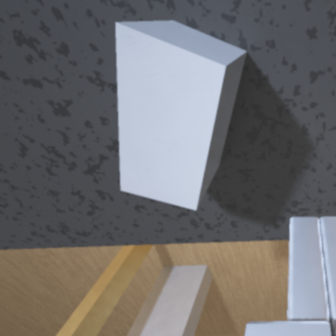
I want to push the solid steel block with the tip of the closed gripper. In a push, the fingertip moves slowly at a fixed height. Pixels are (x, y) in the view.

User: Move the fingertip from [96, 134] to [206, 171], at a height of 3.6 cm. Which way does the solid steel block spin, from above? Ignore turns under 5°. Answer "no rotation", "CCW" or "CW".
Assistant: CCW
